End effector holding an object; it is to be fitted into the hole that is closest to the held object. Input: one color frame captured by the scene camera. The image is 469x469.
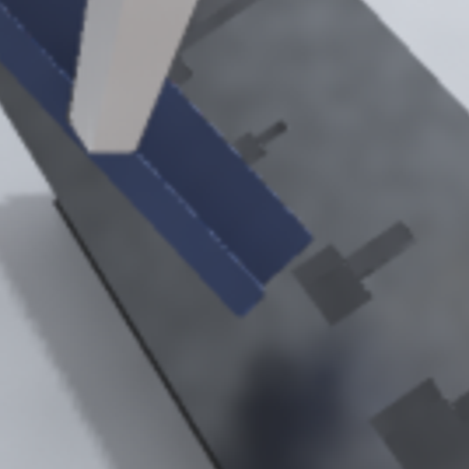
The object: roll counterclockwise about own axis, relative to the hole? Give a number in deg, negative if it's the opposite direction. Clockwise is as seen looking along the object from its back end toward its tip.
0

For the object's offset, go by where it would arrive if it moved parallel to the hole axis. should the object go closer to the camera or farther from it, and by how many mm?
farther from the camera, 2.5 mm

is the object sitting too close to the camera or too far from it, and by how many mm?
too close to the camera, 2.5 mm

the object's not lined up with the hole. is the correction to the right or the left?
to the right

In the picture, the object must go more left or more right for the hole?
More right

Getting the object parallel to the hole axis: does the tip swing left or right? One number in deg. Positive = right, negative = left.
-9

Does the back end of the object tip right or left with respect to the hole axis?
left

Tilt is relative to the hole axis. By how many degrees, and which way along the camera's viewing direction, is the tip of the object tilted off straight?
20° toward the camera

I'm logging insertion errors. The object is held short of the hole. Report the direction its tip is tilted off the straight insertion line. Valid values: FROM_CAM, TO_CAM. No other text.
TO_CAM

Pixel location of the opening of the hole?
x=360, y=264

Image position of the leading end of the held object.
x=273, y=272

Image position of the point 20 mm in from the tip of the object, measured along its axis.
x=135, y=122

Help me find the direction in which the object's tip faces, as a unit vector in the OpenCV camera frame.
[0.66, 0.73, 0.17]

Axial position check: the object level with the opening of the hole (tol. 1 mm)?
no

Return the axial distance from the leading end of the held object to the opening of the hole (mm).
6.5

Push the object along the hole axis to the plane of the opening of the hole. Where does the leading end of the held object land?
x=304, y=318

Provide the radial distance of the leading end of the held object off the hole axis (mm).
7.8
